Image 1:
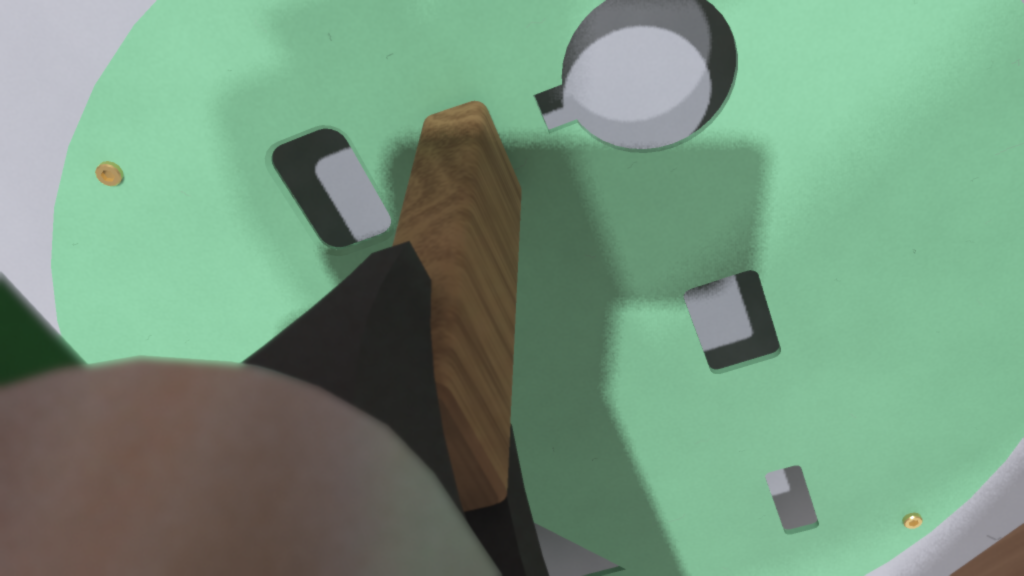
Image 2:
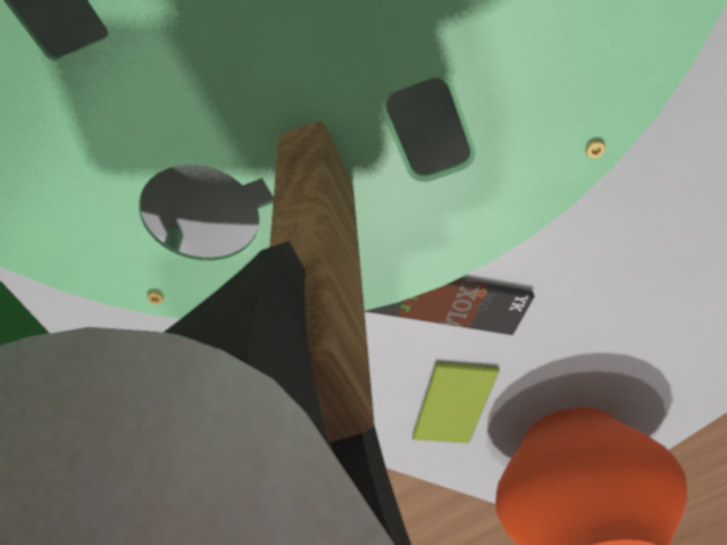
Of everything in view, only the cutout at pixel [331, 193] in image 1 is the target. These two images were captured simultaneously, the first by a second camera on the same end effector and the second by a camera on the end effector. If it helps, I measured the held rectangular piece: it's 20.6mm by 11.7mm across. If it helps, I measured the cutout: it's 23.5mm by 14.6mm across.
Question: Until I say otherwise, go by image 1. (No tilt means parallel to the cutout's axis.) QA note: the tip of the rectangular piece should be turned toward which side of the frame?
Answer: Left
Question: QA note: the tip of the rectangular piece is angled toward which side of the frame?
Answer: Right
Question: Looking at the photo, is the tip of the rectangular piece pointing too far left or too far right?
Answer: It's pointing too far right.
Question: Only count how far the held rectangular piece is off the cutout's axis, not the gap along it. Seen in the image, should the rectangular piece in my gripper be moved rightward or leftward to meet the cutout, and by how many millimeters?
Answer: Leftward, 23.3 mm
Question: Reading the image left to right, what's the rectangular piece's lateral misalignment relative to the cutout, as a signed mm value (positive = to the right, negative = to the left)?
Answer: +23.3 mm
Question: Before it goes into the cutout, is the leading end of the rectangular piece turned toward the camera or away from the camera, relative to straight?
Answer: toward
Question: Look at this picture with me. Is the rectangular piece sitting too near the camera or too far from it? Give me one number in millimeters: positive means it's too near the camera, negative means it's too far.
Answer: +13.6 mm
